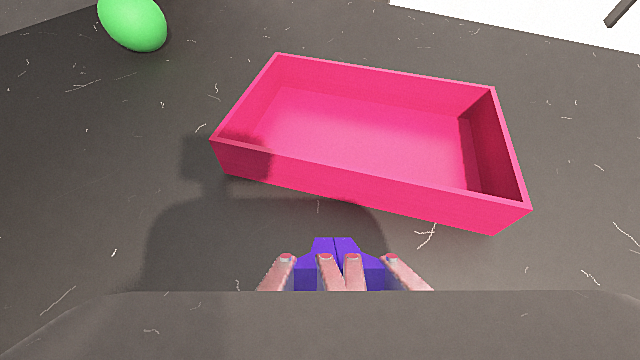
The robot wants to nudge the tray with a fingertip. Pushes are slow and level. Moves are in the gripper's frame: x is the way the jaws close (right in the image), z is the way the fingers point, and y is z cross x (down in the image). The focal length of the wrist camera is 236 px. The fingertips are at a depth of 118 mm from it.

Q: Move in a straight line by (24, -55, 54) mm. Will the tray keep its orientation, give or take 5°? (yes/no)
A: yes

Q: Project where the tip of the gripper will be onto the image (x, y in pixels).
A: (362, 145)

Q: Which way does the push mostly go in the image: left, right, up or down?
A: up

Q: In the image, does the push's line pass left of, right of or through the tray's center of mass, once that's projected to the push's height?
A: Through it

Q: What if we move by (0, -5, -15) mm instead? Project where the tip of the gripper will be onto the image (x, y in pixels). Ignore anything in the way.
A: (335, 260)

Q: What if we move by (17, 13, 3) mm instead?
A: (365, 275)

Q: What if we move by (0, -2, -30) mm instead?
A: (339, 288)

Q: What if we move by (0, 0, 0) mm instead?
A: (332, 256)

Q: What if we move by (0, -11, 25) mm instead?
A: (329, 218)

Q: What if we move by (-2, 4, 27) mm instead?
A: (325, 242)

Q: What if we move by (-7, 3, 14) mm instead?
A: (317, 249)
